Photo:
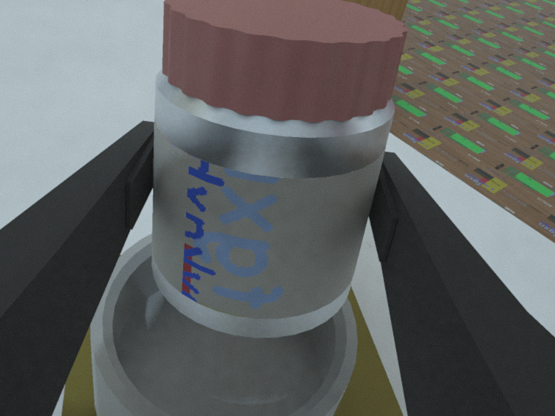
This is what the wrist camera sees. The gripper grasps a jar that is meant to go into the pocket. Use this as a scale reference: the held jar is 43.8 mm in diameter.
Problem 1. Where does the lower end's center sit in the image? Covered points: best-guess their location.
(251,267)
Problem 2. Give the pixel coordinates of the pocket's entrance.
(228,310)
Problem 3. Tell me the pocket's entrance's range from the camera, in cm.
12.0 cm
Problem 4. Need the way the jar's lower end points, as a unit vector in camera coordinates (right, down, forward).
[-0.11, 0.89, 0.45]
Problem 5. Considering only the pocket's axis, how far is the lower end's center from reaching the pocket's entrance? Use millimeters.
9 mm
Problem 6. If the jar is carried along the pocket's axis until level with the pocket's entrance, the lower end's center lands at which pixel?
(245,294)
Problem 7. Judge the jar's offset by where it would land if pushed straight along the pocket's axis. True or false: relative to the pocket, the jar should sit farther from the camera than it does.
False
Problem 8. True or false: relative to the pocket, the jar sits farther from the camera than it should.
True
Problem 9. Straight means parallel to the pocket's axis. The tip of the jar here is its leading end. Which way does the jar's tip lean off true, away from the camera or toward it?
Toward
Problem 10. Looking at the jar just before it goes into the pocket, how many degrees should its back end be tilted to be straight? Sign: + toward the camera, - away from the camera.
+8.5°
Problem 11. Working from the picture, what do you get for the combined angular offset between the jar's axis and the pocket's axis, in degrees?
9.2
